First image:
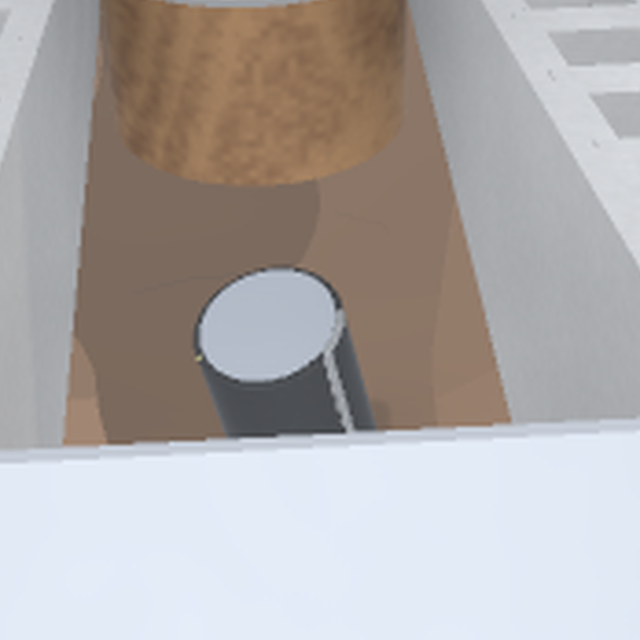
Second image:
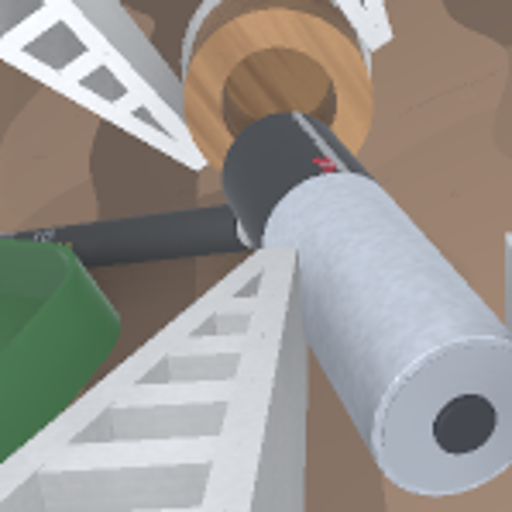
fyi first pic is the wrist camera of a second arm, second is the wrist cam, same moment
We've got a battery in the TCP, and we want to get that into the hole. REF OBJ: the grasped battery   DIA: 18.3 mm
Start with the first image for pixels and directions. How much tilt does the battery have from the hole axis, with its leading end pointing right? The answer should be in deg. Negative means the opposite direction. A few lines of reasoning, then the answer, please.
Leading end at [267, 322]
10 mm back along its center line: [285, 379]
If it were straight, that would be at [270, 390]
The difference has a component of 15.9 px right
At about 8.25 px/mm, that's 15.9 / 8.25 = 1.9 mm
Its back end leans asin(1.9 / 10) = 11° that way, so its leading end points left
Answer: -11

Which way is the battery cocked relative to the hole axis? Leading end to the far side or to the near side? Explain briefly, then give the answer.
Leading end at [267, 322]
10 mm back along its center line: [285, 379]
If it were straight, that would be at [270, 390]
The difference has a component of 8.6 px to the far side
At about 5.8 px/mm, that's 8.6 / 5.8 = 1.5 mm
Its back end leans asin(1.5 / 10) = 9° that way, so its leading end points to the near side
Answer: Near side
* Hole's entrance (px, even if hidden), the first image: [259, 106]
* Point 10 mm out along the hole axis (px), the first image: [262, 185]
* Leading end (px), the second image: [283, 171]
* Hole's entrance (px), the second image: [279, 104]
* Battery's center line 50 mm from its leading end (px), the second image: [406, 343]
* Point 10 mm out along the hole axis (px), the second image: [280, 124]
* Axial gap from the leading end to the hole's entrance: 28.8 mm
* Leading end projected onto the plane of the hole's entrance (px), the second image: [279, 106]
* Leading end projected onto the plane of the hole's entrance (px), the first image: [256, 105]

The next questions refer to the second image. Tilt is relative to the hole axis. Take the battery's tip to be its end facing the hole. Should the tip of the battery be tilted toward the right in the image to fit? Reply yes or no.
yes

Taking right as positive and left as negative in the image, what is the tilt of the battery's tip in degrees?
-14°
